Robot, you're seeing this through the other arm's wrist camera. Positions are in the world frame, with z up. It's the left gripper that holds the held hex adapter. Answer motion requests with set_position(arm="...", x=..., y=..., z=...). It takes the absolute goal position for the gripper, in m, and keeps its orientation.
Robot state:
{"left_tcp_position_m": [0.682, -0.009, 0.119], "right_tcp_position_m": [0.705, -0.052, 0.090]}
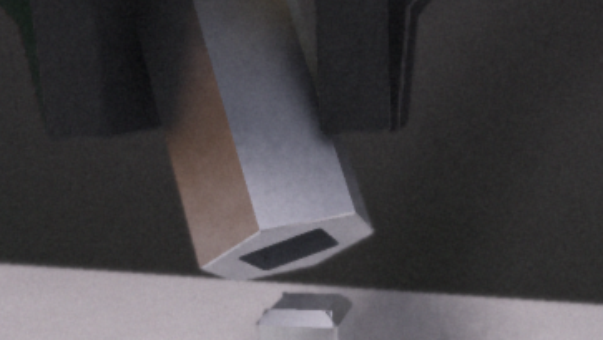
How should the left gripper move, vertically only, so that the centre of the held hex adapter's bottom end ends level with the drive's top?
set_position(arm="left", x=0.682, y=-0.009, z=0.111)
